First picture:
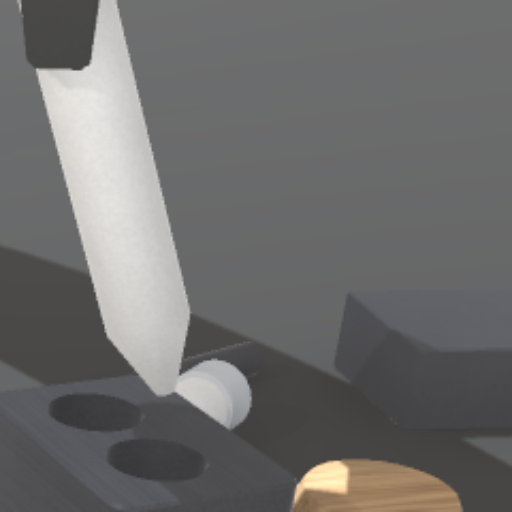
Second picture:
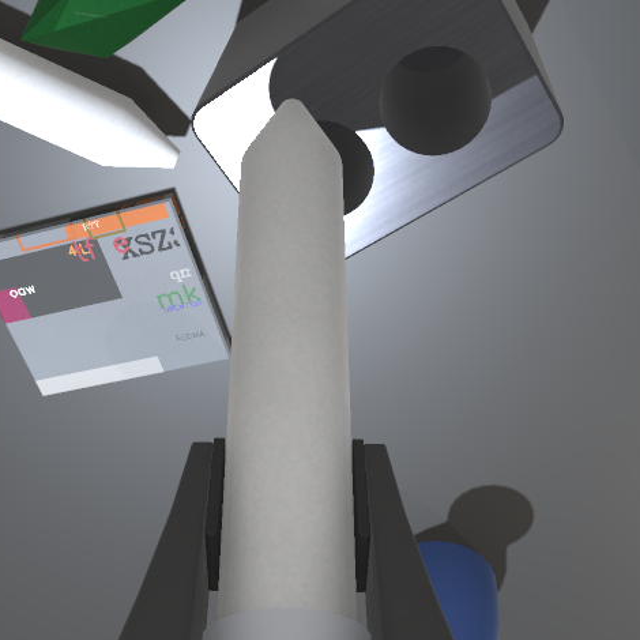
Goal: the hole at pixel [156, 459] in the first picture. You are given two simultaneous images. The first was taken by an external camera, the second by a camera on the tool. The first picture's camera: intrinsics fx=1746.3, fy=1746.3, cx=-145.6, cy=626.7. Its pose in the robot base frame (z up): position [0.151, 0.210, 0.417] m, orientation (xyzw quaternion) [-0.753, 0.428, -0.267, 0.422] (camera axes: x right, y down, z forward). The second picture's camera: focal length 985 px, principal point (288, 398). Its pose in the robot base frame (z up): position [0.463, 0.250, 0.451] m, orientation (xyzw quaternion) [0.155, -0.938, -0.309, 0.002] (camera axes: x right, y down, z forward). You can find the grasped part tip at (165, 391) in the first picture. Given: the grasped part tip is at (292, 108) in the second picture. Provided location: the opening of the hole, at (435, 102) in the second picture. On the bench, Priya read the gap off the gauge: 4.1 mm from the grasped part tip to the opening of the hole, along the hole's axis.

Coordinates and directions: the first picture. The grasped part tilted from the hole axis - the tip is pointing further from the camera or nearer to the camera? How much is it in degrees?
further, 4 degrees
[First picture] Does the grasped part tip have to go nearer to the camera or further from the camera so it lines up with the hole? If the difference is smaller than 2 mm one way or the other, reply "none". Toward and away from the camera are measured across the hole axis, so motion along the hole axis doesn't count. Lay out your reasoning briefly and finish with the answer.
The first picture: tip at (165, 391), hole at (156, 459)
The second picture: tip at (292, 108), hole at (435, 102)
Let g be the gap along the axis, d the offset away from the first picture's camera, and s the offset to the right in the first picture
s ≈ -0.1 mm
In the first picture it looks 13.4 mm out along the axis: 0.92 g + 0.4 d = 13.4
In the second picture it looks -23.7 mm across the axis (right is positive): -0.99 d + 0.16 s = -23.7
Solving: g = 4.2 mm, d = 23.9 mm
=> nearer
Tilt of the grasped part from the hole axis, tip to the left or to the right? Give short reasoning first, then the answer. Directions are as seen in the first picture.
Tip at (165, 391)
50 mm back along its center line: (103, 146)
If it were straight, that would be at (201, 133)
The difference has a component of 94.7 px to the left
At about 5.57 px/mm, that's 94.7 / 5.57 = 17.0 mm
Its tail end leans asin(17.0 / 50) = 20° that way, so its tip points to the right
=> right
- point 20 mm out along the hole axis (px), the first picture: (170, 357)
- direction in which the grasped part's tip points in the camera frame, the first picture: [0.31, 0.82, 0.48]
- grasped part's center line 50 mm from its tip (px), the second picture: (289, 344)
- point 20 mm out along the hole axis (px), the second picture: (438, 146)
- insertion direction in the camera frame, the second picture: [0.09, -0.58, 0.81]
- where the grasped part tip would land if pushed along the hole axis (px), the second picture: (294, 100)
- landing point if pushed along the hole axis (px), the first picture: (162, 410)
